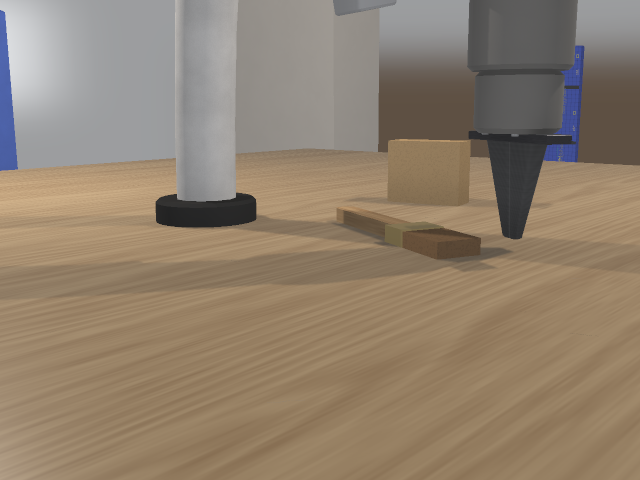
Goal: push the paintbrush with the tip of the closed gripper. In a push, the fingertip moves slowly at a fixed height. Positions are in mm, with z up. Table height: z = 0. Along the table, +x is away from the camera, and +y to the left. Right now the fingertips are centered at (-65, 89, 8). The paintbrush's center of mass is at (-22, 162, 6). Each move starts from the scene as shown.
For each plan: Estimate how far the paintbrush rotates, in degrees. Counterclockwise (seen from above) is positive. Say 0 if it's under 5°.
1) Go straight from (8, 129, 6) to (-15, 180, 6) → 18
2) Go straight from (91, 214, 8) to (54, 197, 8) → 0
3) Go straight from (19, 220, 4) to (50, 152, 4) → -29
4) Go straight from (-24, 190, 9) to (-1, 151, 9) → -21
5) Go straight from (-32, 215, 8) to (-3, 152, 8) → -21
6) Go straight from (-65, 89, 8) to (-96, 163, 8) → -27
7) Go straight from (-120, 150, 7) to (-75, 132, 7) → 12
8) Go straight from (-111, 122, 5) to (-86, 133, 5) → 0
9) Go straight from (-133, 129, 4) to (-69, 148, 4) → 0
